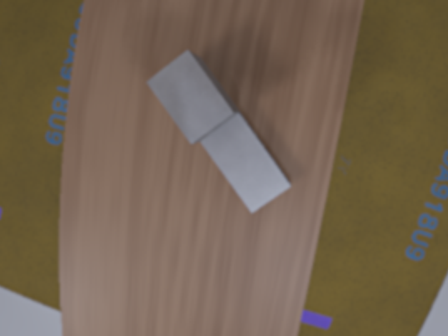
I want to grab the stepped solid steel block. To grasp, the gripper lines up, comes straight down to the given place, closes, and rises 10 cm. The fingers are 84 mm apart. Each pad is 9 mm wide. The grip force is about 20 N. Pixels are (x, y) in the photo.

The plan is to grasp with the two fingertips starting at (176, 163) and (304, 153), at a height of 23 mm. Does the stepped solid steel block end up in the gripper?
No.
